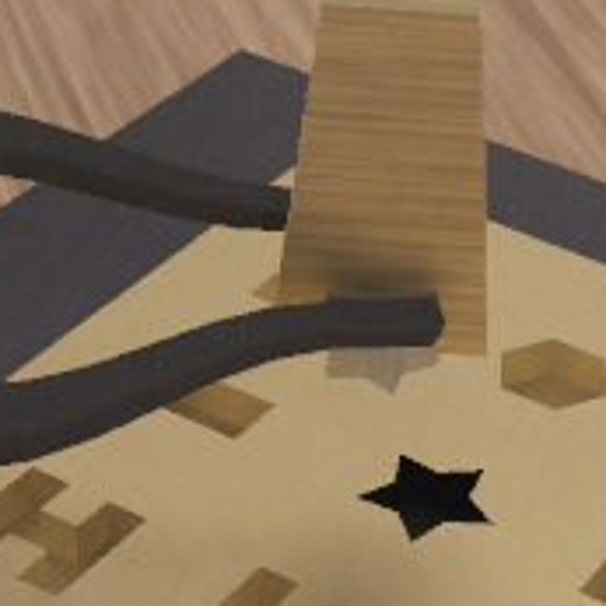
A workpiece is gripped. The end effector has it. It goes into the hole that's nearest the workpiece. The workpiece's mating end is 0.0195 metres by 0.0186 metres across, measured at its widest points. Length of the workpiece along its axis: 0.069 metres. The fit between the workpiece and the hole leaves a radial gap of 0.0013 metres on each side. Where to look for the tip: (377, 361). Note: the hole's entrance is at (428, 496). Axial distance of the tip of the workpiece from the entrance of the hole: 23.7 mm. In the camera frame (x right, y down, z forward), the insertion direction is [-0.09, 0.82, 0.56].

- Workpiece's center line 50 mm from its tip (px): (395, 103)
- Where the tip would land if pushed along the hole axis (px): (369, 472)
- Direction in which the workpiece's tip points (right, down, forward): [-0.09, 0.82, 0.56]
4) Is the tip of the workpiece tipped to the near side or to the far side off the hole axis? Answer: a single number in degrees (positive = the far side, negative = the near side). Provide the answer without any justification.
0
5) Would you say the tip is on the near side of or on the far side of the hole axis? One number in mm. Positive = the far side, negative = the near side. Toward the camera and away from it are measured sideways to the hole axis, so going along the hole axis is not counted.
5.5
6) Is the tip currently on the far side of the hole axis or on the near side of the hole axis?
Far side
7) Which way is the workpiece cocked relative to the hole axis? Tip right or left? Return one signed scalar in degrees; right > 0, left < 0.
0
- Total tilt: 0°
